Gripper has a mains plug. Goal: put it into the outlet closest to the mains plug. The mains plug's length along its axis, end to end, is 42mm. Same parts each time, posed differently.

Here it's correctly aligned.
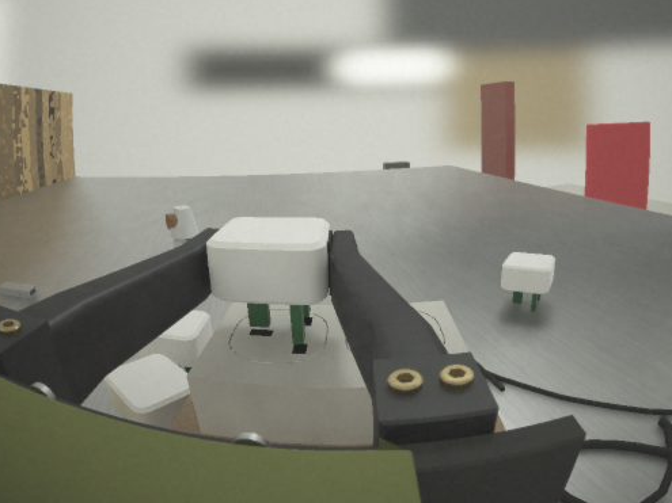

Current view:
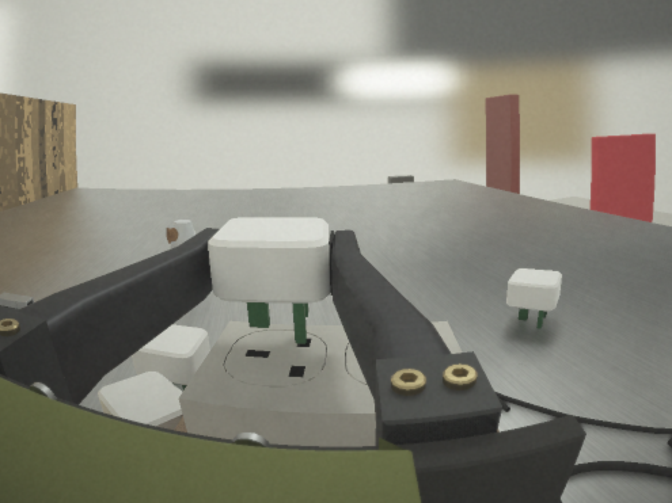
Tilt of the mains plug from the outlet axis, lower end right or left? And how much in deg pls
0 degrees

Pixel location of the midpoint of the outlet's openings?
(276, 355)

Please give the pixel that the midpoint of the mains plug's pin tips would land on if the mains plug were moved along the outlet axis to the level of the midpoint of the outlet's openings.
(280, 345)

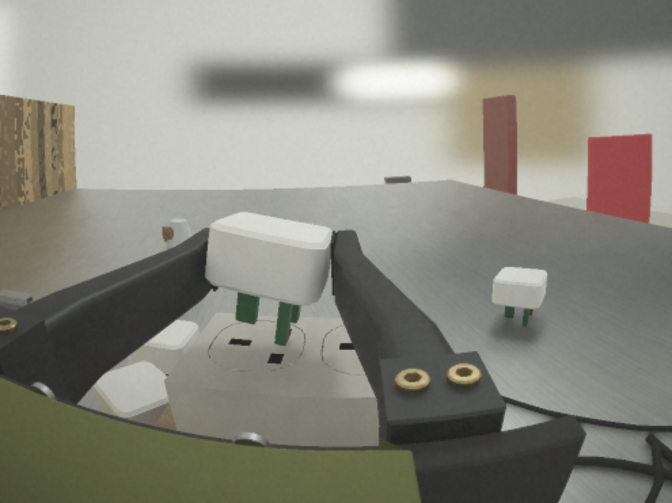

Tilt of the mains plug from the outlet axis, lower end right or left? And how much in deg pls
10 degrees left

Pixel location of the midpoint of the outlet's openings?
(257, 343)

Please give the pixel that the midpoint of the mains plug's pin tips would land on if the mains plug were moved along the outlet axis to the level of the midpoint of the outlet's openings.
(266, 348)

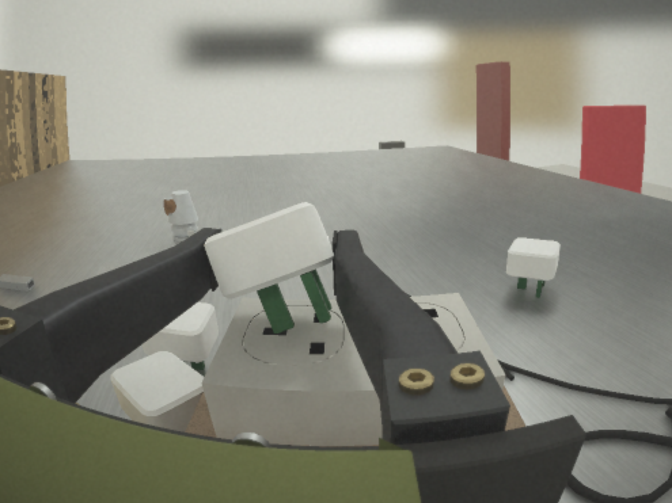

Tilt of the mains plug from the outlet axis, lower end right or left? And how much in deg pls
18 degrees right

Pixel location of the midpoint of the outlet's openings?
(294, 332)

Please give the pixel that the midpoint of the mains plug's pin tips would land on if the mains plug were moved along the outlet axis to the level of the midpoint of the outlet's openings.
(304, 336)

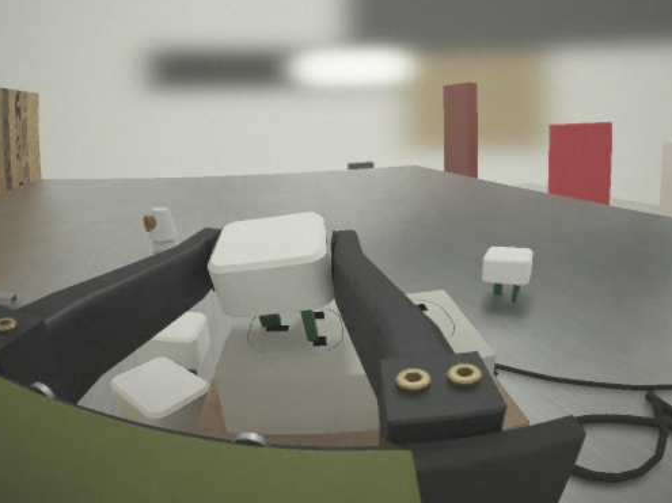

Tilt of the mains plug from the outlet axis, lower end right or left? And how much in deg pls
8 degrees right

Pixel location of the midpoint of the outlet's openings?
(295, 328)

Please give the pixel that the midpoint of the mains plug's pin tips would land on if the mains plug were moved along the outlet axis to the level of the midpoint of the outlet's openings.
(290, 326)

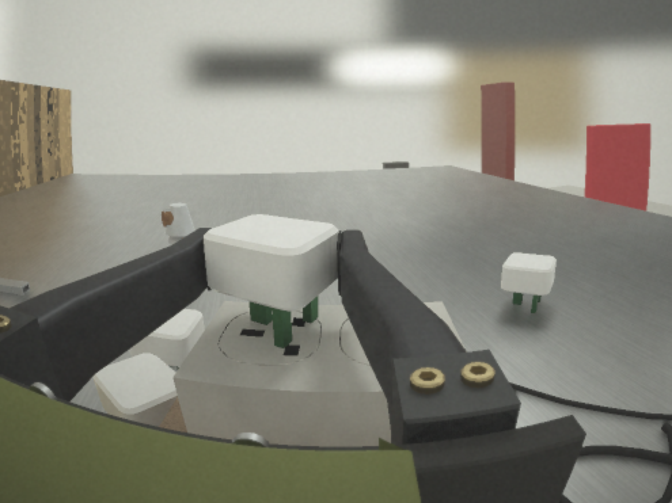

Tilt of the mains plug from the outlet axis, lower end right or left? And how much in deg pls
1 degree left

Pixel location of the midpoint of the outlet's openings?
(271, 334)

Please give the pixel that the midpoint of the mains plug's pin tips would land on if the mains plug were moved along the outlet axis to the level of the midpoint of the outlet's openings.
(277, 326)

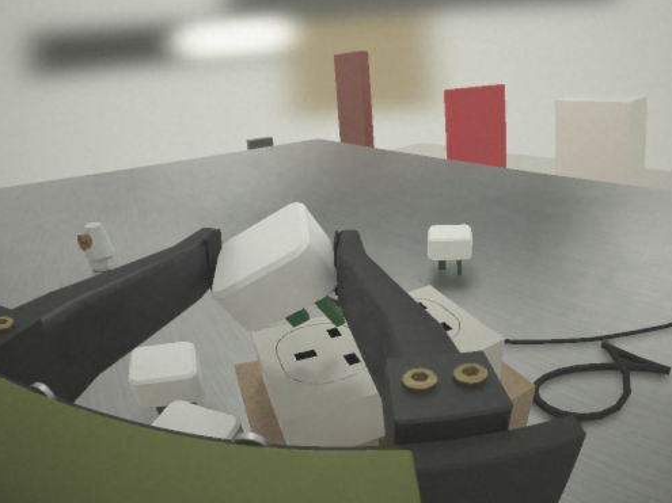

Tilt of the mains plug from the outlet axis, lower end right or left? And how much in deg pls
27 degrees right

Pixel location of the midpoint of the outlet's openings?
(322, 350)

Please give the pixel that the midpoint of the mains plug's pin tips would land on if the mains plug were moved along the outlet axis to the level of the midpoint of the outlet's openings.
(322, 350)
